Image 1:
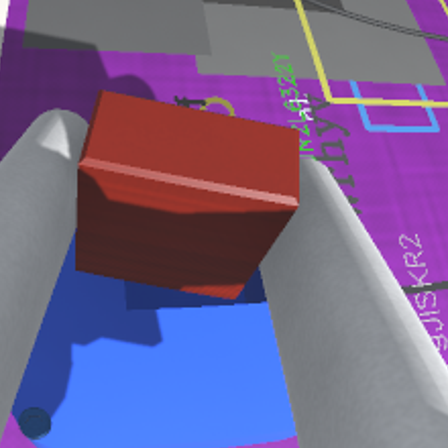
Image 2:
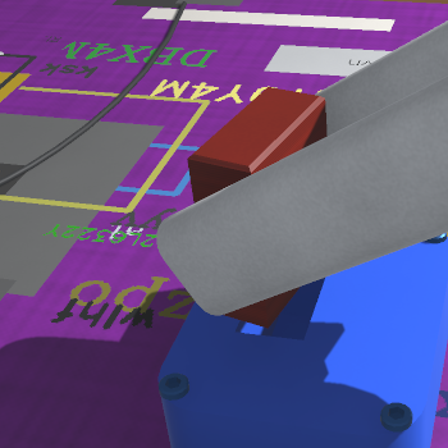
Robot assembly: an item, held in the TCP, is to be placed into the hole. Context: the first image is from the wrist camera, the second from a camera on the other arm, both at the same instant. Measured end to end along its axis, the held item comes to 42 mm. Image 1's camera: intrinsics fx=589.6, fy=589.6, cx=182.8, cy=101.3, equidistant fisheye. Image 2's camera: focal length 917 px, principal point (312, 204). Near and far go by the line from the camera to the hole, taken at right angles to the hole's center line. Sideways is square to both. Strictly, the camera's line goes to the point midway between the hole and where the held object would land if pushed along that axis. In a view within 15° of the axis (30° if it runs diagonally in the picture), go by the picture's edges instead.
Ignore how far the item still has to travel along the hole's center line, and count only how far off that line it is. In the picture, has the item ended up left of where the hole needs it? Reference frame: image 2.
Yes
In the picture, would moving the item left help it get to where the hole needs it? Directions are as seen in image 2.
No
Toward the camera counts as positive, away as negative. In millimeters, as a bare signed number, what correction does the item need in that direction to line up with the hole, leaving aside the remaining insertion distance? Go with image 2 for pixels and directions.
-10.7
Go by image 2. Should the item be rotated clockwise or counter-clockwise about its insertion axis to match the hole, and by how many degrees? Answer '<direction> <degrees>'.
counter-clockwise 13.3
